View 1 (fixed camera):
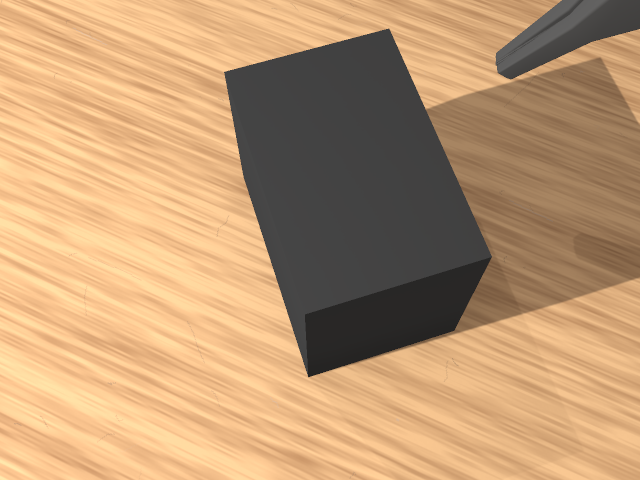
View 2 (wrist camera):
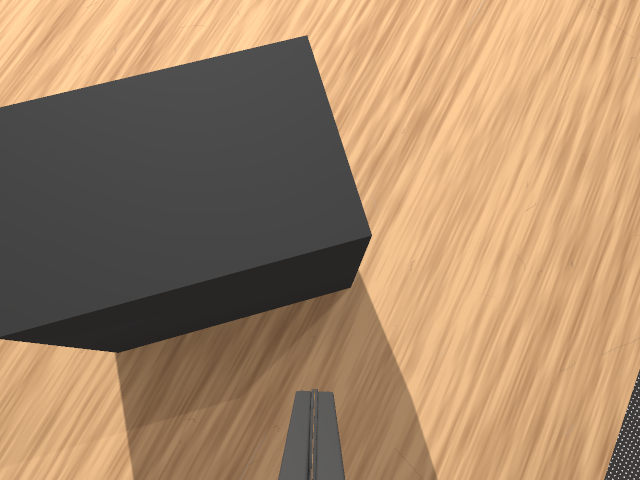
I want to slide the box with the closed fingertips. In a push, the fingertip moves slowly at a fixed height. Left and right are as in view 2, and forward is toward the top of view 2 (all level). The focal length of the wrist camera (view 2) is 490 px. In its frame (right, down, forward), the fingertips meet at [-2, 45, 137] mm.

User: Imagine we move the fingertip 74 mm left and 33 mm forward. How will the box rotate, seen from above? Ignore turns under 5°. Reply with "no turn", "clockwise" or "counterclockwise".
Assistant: clockwise
